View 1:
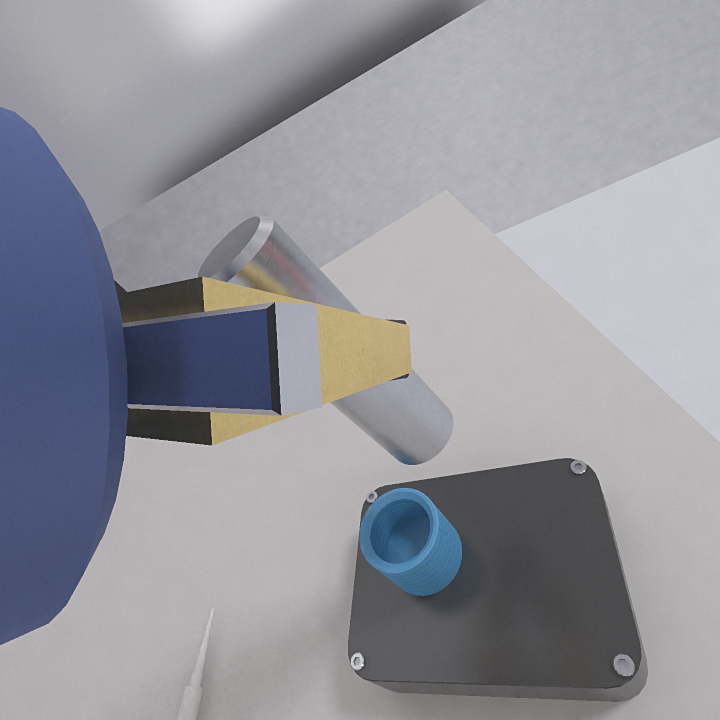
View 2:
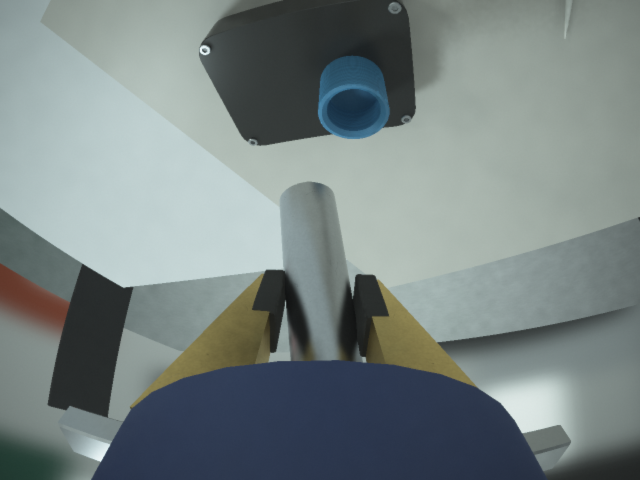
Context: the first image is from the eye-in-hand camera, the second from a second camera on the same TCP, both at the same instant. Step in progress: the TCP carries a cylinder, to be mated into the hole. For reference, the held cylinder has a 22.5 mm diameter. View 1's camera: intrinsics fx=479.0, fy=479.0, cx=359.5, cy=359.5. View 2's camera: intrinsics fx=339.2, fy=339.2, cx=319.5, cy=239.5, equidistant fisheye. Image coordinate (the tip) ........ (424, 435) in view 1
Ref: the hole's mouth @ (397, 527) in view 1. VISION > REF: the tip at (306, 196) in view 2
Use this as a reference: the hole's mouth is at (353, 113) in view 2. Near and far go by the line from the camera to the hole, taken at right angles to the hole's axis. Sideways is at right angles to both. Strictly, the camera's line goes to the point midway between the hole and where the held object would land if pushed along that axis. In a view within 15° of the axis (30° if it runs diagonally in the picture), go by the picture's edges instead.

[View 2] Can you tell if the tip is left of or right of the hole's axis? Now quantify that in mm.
Left, 18.6 mm
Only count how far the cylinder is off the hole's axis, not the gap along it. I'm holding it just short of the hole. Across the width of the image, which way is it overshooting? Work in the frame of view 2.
To the left.
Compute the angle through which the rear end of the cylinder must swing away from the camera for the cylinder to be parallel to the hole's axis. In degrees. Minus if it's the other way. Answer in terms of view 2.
+1
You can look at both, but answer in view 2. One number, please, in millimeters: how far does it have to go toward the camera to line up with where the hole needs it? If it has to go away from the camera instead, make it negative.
+19.2 mm
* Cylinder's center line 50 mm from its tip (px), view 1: (321, 336)
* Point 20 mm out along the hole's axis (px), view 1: (371, 502)
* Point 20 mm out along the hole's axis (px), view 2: (355, 145)
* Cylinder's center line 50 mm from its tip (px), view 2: (320, 314)
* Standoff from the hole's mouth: 30.6 mm
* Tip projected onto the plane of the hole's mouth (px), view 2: (310, 145)
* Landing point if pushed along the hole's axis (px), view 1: (457, 480)
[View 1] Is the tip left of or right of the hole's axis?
Right
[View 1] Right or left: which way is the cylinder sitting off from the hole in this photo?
right
